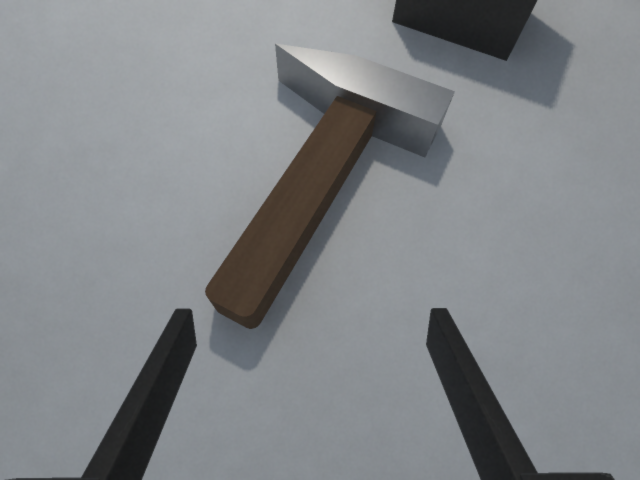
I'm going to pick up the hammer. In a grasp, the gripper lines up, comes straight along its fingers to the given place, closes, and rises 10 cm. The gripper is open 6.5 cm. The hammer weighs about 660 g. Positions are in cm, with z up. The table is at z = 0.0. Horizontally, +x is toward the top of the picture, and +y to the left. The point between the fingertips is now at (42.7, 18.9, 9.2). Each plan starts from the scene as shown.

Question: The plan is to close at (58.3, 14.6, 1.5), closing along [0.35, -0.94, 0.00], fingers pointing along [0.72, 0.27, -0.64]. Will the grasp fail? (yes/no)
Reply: yes

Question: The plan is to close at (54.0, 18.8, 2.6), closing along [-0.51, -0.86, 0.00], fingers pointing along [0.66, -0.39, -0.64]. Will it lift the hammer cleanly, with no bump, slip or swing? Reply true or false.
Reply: false

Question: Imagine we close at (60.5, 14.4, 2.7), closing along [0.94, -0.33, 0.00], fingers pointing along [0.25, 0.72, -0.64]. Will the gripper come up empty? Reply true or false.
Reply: false
